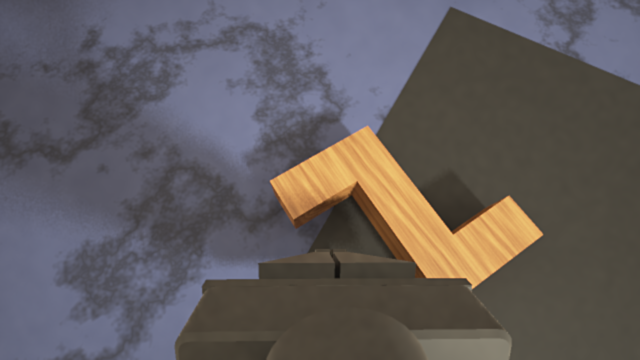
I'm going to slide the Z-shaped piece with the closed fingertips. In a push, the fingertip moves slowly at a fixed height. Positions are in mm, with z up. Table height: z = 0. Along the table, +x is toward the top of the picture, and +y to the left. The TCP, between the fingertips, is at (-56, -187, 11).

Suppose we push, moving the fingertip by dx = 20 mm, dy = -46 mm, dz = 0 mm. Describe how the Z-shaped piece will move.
It slides, and turns counterclockwise by about 20° (seen from above).

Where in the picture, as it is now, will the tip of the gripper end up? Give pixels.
(412, 220)

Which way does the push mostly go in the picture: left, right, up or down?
right

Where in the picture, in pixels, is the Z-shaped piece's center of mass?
(397, 213)
